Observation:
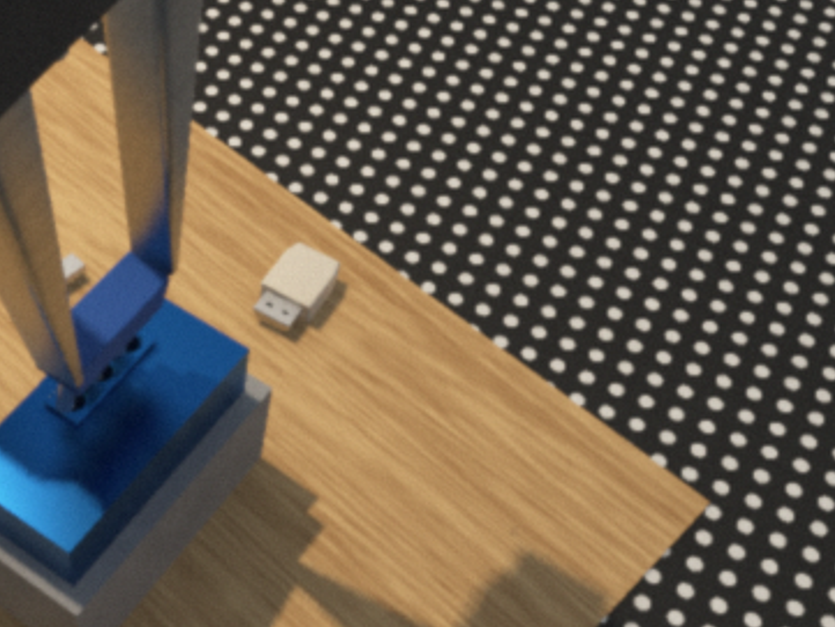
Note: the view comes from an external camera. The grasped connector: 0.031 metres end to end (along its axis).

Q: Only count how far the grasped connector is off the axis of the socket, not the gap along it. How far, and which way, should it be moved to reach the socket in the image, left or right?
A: 2.8 mm right
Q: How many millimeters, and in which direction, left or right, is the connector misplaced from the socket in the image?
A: 2.8 mm, left
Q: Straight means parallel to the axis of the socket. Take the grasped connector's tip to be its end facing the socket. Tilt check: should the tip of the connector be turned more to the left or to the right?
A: right
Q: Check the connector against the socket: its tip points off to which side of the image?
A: Left
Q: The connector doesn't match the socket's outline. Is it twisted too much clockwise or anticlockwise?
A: anticlockwise
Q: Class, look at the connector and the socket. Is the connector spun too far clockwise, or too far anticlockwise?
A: anticlockwise
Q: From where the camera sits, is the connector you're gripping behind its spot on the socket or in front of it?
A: In front
